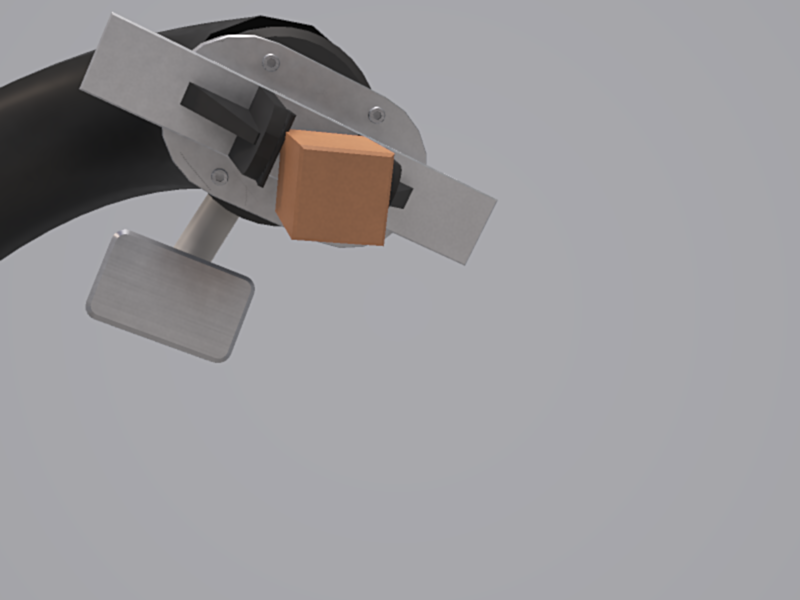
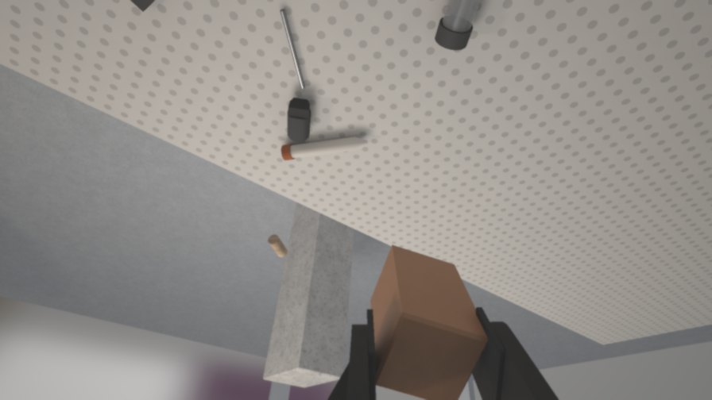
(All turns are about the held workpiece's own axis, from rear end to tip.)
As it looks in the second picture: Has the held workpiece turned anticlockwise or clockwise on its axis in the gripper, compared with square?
Clockwise
